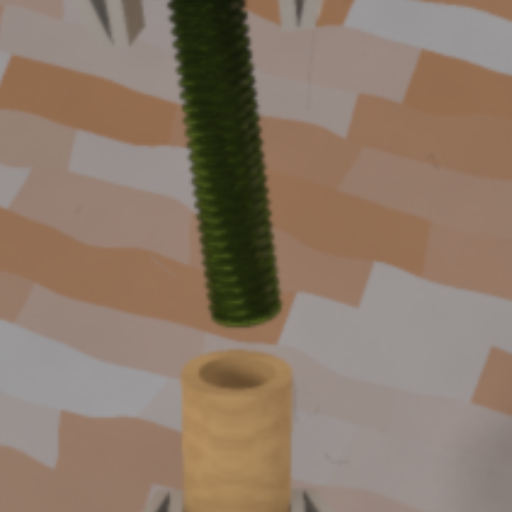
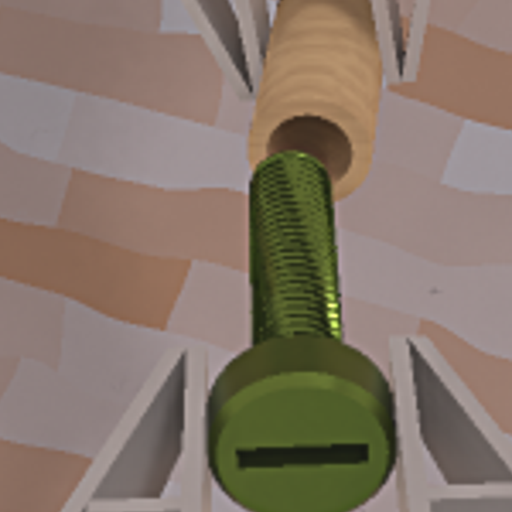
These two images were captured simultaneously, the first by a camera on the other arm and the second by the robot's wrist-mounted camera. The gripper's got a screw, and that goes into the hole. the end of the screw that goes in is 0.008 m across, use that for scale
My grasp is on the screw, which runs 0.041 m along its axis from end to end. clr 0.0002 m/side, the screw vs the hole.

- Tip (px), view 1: (246, 314)
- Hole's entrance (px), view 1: (236, 372)
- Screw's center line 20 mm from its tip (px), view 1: (223, 132)
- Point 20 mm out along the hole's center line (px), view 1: (236, 198)
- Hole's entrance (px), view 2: (309, 152)
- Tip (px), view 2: (290, 185)
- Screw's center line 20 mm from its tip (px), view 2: (295, 304)
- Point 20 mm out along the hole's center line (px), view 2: (289, 267)
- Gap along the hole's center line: 7.4 mm
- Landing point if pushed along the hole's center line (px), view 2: (297, 144)
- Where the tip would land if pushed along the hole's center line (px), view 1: (246, 376)

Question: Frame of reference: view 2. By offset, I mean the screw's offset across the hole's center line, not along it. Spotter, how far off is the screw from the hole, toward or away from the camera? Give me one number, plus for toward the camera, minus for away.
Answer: +0.6 mm

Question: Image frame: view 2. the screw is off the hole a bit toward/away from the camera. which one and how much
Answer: toward, 0.6 mm

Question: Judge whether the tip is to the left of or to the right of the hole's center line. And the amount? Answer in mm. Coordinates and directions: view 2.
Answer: Left, 1.3 mm

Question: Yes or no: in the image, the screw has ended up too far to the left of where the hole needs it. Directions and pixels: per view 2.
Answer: Yes

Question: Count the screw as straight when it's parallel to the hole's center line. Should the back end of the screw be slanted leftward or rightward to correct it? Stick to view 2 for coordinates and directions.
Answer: It should be slanted leftward.
